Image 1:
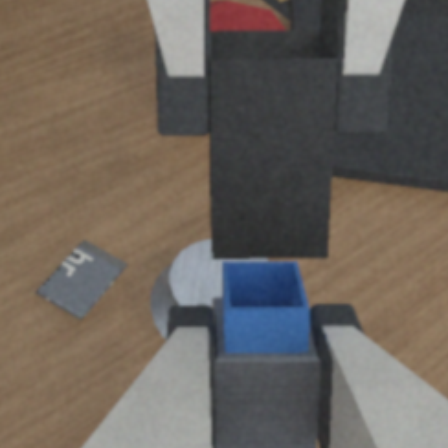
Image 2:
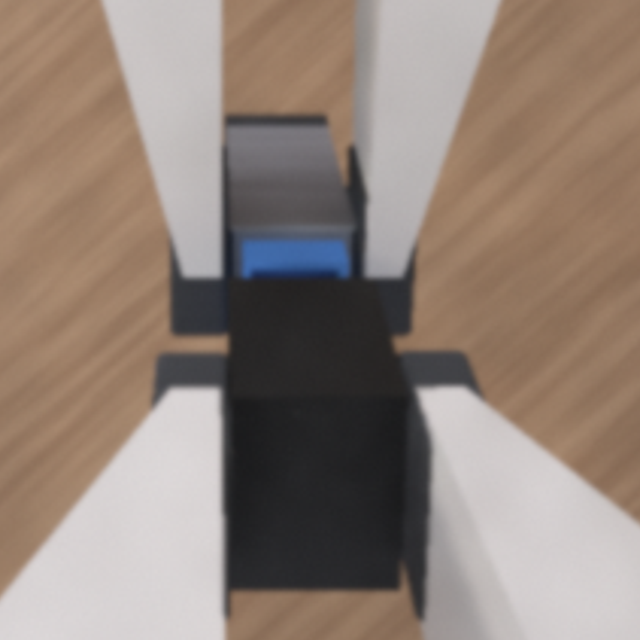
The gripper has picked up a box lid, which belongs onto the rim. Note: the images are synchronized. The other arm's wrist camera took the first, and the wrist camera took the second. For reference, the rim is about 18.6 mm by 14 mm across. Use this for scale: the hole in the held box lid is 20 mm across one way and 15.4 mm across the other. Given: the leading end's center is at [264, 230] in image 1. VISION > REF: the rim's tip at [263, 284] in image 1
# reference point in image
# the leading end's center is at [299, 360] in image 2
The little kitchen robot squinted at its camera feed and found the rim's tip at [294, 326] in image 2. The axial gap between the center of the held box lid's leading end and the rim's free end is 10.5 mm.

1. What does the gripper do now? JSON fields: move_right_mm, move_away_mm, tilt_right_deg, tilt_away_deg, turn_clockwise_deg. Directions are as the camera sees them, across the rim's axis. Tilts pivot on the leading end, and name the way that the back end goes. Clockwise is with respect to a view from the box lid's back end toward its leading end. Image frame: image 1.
{"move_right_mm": 0.0, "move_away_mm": 0.0, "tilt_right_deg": 0, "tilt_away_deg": 0, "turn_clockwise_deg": 0}
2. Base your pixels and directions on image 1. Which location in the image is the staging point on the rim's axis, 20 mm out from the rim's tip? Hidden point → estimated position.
[265, 179]
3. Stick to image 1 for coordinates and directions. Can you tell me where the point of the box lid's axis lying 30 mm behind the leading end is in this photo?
[267, 60]
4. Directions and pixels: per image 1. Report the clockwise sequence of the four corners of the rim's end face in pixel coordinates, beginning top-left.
[222, 261], [297, 261], [309, 310], [225, 310]
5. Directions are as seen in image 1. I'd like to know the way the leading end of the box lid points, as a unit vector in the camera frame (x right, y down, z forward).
[0.01, 0.94, 0.34]
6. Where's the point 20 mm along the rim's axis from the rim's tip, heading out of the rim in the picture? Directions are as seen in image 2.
[304, 394]
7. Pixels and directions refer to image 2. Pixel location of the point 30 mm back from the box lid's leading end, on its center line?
[315, 482]
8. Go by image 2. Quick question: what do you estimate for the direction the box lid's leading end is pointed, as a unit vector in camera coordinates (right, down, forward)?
[-0.02, -0.28, 0.96]
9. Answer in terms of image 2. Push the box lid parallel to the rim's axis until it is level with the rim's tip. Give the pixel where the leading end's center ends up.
[294, 326]
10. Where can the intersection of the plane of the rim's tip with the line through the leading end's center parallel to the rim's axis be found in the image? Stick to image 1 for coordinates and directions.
[263, 284]
